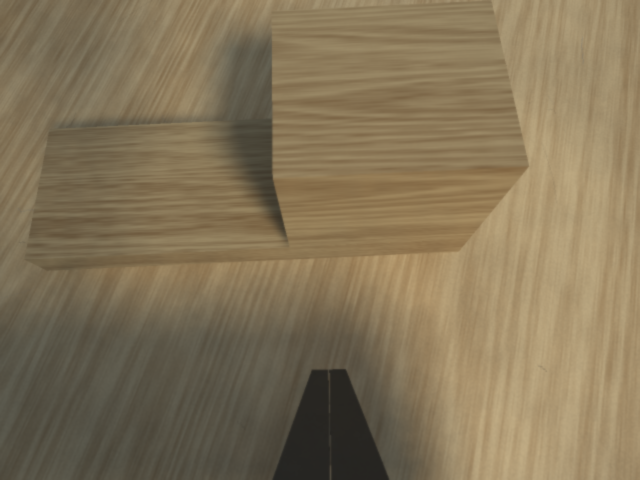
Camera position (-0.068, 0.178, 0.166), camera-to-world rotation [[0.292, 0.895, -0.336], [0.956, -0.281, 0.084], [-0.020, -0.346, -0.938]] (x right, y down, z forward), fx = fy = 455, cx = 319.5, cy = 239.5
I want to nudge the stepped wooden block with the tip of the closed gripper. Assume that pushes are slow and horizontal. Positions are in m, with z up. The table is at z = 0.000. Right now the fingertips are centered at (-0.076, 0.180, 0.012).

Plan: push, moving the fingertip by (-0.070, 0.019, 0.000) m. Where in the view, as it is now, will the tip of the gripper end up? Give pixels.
(322, 180)

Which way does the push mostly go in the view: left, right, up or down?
up

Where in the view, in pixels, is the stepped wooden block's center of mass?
(321, 160)

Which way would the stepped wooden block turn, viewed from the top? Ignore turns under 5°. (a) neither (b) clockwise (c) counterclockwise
a

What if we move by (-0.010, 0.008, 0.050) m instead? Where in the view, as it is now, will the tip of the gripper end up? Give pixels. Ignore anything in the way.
(350, 309)

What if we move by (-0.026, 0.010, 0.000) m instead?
(333, 294)
